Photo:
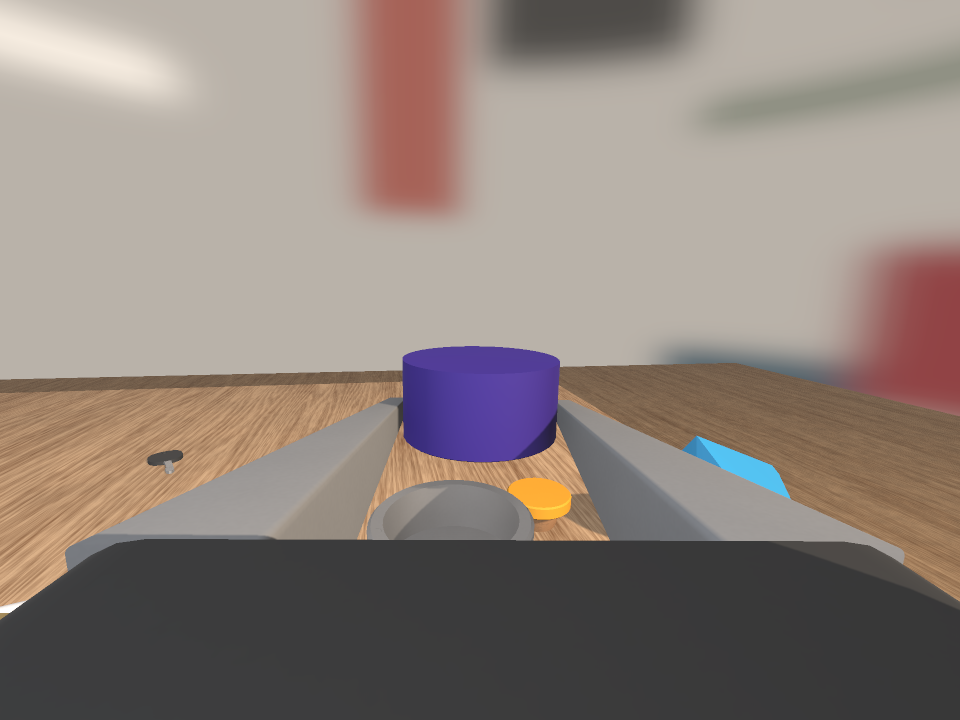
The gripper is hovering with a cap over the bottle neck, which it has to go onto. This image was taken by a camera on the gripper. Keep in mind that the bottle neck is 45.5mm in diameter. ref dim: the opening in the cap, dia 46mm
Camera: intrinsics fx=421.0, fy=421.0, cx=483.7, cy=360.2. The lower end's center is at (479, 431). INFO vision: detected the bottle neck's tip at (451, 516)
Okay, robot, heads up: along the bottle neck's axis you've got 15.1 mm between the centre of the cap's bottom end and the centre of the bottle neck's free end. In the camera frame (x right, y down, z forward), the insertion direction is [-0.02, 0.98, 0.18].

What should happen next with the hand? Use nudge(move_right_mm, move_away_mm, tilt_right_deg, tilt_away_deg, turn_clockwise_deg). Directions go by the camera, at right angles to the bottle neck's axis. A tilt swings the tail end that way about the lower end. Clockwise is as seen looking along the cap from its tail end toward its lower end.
nudge(-7.9, -26.3, 0, 0, 0)
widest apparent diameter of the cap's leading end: 152 px
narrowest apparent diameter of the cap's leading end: 53 px
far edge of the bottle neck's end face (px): (454, 479)
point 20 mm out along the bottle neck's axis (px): (452, 447)
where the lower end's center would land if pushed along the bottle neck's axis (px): (478, 473)
